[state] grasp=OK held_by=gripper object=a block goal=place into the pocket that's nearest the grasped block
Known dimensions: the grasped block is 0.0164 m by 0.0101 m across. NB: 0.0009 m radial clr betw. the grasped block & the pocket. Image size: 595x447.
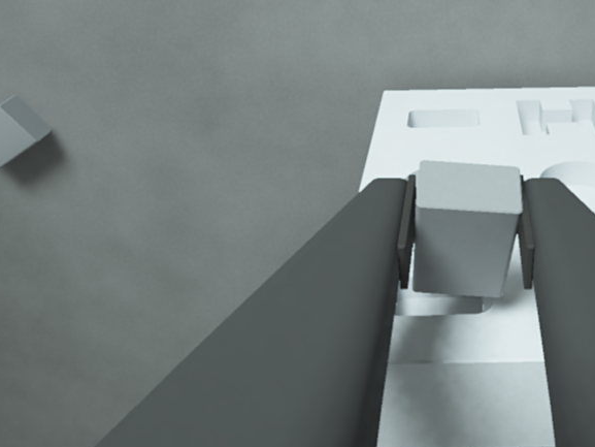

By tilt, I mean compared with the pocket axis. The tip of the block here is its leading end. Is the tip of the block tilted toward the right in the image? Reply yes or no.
no
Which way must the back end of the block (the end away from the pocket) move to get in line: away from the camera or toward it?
Away from the camera
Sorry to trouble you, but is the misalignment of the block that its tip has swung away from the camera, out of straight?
Yes
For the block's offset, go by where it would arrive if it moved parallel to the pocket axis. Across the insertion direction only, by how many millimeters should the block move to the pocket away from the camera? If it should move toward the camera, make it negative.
+6.6 mm
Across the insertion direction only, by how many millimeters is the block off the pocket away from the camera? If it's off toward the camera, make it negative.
-6.6 mm
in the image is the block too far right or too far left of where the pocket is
too far right
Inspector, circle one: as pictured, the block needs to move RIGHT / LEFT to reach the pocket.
Left
